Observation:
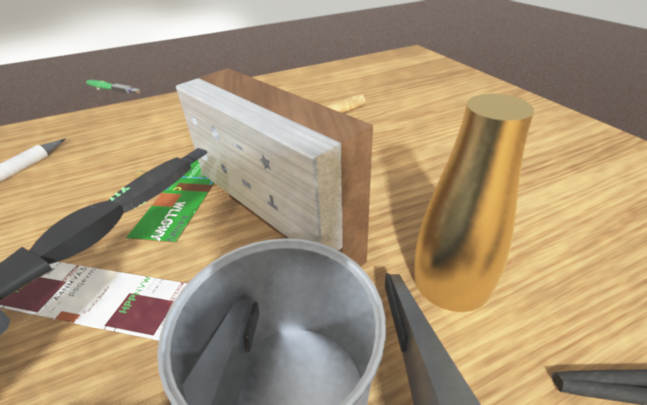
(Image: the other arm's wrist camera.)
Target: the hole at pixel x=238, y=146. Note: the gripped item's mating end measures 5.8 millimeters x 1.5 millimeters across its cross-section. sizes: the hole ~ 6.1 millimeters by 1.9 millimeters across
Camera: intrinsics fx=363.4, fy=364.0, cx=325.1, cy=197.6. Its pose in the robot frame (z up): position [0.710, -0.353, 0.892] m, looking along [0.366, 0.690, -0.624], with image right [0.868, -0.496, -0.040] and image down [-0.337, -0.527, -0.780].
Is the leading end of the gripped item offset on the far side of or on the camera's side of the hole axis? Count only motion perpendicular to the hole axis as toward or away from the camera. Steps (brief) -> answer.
Tip at (202, 150), hole at (238, 146)
Gap along the axis ≈ 12.7 mm
Pushed straight in, it lands at (228, 138)
Its miss has a component of 5.2 px away from the camera
Scale that way ≈ 0.97 px/mm
Offset = 5.2 / 0.97 = 5.4 mm
=> far side
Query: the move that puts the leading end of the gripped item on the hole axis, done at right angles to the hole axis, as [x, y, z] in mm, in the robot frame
[1.9, -6.7, -1.2]
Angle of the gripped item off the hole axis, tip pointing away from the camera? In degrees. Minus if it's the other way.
+14
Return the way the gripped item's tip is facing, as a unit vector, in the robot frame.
[0.85, 0.52, -0.01]
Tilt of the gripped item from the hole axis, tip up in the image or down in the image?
up
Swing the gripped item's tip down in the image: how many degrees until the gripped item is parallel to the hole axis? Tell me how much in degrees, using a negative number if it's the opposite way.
+8
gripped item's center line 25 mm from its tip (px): (153, 182)
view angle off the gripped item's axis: 56°
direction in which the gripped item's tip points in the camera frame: [0.48, -0.55, 0.68]
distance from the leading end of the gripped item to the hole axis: 7.1 mm
